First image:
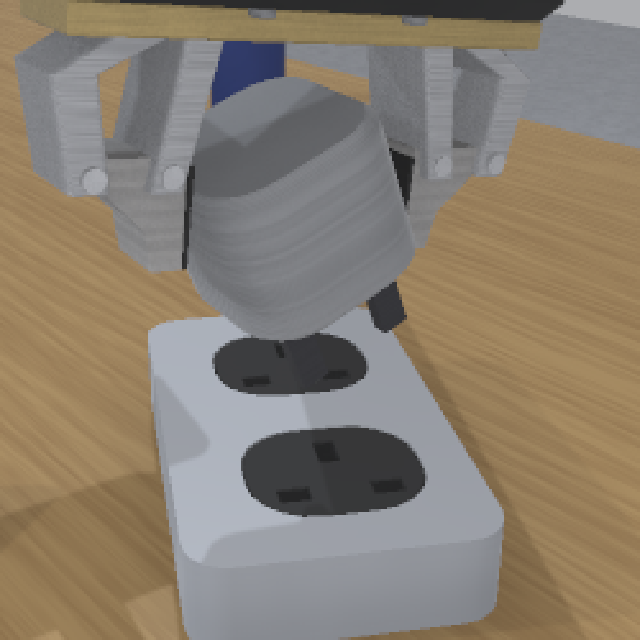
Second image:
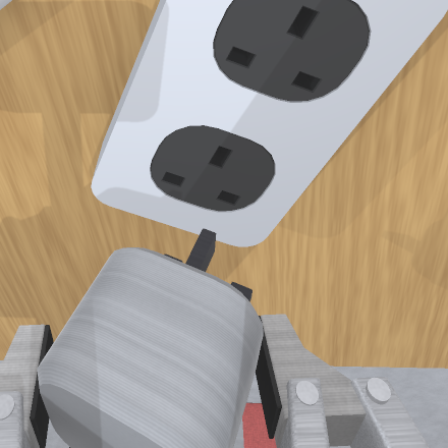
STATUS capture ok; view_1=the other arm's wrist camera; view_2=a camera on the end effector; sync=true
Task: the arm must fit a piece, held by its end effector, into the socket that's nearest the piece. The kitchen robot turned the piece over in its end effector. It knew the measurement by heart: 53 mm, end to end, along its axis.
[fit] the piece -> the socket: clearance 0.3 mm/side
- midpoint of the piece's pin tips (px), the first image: (328, 333)
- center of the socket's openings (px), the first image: (332, 467)
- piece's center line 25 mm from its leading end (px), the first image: (296, 245)
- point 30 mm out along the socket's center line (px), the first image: (335, 355)
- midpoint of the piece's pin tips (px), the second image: (208, 254)
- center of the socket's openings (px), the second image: (211, 171)
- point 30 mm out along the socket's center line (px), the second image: (212, 241)
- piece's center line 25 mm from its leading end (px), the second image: (173, 332)
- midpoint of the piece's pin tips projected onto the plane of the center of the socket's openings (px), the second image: (207, 169)
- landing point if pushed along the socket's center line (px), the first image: (325, 468)
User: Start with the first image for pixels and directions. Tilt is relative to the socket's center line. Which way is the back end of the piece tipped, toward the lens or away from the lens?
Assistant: Toward the lens
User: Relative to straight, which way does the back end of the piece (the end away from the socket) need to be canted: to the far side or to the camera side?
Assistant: Far side
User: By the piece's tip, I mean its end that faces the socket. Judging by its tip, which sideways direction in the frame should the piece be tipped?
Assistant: Left
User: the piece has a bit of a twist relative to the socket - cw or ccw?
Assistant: ccw
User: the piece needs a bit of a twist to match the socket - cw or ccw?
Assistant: cw
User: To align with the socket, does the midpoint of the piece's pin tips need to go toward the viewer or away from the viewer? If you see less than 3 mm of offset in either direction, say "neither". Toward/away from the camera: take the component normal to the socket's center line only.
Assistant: neither
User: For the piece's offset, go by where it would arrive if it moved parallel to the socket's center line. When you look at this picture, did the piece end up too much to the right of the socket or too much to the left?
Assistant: left
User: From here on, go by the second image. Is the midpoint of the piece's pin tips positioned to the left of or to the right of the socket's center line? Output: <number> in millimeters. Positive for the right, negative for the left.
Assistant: -1
